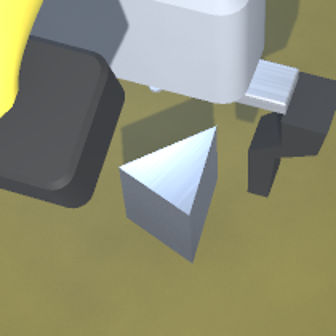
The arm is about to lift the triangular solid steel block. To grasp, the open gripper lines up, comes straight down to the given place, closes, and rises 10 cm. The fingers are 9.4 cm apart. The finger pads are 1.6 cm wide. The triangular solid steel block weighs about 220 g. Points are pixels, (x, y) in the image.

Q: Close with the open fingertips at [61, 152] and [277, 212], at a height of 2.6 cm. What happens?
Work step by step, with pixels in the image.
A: Way in: clear.
The fingers overlap it by 1.3 cm from their tips.
Width at the pads: 3.2 cm
Once gripped, the pads press on it head-on.
Weight: about 220 g
Center of mass: [177, 194], 0.3 cm horizontally from the middle of where it's gripped
The pads can hold that.
Answer: It's held firmly, and lifts cleanly.
